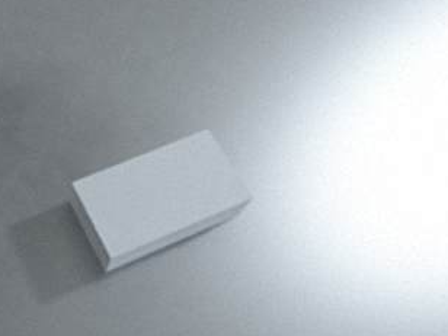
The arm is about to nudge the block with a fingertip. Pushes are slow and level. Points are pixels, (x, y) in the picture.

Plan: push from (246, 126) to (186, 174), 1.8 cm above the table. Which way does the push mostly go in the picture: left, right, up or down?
left

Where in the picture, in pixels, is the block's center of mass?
(157, 199)

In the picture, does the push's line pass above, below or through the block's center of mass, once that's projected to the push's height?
Through it

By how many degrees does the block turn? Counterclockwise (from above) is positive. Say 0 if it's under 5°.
0
